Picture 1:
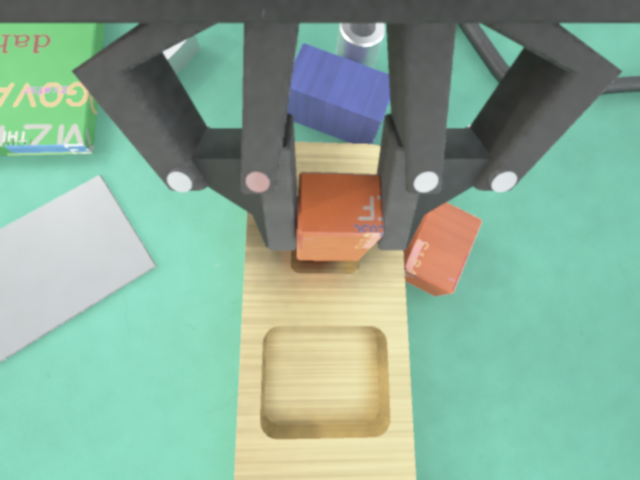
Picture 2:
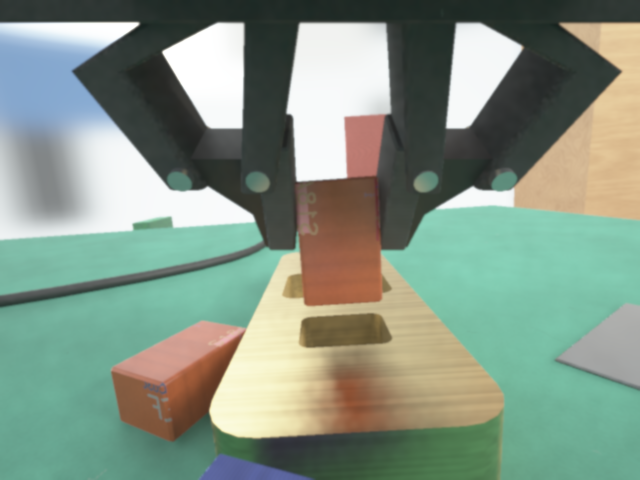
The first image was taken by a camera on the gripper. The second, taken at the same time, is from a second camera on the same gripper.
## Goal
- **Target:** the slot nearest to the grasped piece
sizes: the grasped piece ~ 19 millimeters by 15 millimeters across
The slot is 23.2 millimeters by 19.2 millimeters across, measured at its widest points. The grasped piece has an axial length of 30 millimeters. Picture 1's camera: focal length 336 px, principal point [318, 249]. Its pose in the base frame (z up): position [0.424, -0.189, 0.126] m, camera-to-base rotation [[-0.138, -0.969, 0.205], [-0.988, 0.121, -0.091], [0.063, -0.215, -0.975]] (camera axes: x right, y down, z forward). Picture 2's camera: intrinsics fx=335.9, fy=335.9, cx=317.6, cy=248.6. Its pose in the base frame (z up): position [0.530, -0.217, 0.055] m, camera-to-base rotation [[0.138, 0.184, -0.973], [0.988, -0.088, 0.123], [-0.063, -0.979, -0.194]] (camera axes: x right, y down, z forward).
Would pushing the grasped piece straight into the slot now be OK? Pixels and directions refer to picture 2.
Yes. It's lined up and straight, so guide it straight in.

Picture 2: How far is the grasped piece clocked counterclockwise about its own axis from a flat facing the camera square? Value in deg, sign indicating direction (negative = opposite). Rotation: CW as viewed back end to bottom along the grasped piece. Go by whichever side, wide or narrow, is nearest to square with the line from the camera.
3

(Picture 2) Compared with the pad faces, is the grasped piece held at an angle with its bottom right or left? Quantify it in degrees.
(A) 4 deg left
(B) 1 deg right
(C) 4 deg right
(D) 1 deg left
C

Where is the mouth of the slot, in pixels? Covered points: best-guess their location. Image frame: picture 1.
[325, 245]

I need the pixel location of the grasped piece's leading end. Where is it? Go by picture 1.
[328, 236]

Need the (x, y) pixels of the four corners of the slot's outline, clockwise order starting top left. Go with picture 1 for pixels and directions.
[291, 217], [358, 218], [360, 273], [289, 273]

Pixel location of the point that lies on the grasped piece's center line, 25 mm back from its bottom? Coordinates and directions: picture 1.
[338, 209]

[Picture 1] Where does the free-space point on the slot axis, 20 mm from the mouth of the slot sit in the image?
[331, 228]

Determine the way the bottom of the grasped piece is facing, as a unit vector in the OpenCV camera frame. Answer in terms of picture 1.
[-0.07, 0.22, 0.97]

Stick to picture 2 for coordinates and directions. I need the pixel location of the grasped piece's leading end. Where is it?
[341, 294]

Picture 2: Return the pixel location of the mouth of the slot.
[343, 328]

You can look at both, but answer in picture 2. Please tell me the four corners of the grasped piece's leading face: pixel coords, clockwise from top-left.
[308, 288], [371, 284], [380, 301], [306, 306]

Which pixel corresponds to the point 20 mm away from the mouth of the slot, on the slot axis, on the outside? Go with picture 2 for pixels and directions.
[339, 255]

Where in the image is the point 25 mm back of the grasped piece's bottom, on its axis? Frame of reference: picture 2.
[335, 198]

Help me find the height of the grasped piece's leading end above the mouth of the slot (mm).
10 mm

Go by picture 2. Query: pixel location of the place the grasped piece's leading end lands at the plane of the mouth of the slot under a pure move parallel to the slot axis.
[343, 329]

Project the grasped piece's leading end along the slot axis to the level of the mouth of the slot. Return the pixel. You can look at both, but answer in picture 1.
[325, 244]

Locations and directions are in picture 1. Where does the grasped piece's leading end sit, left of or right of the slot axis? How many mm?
0 mm
